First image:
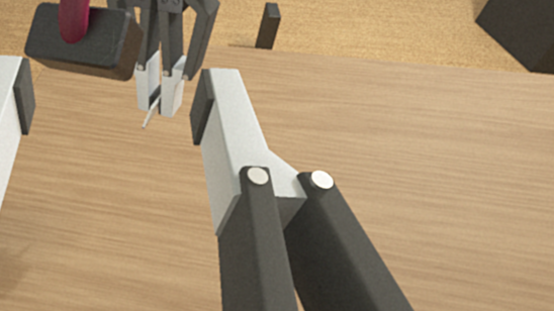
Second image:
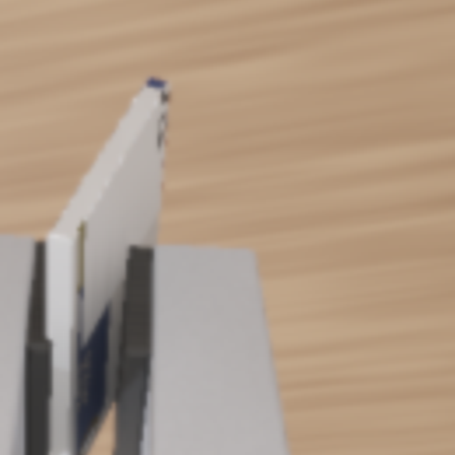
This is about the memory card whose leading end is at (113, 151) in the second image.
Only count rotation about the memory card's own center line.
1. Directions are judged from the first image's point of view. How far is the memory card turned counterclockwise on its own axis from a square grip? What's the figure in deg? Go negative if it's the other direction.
-19
